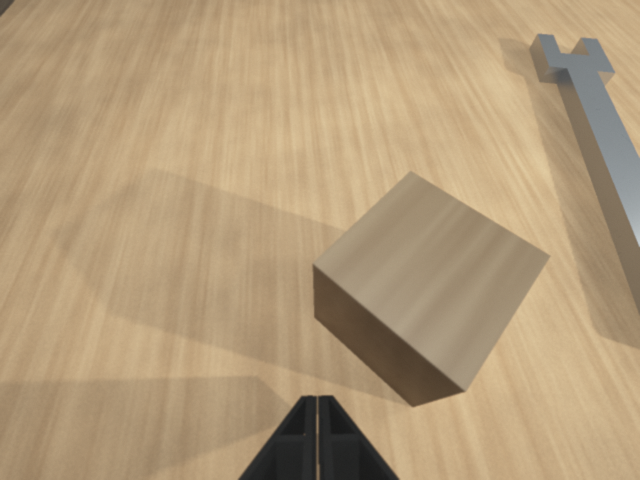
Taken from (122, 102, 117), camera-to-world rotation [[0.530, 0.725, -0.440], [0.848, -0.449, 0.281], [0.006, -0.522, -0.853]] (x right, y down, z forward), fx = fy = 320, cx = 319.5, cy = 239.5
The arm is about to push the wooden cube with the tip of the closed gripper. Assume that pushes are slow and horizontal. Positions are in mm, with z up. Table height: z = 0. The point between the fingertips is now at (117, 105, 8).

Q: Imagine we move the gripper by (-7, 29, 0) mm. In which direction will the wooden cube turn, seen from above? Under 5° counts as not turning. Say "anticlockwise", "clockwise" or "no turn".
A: no turn

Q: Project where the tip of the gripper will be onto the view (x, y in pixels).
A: (378, 339)
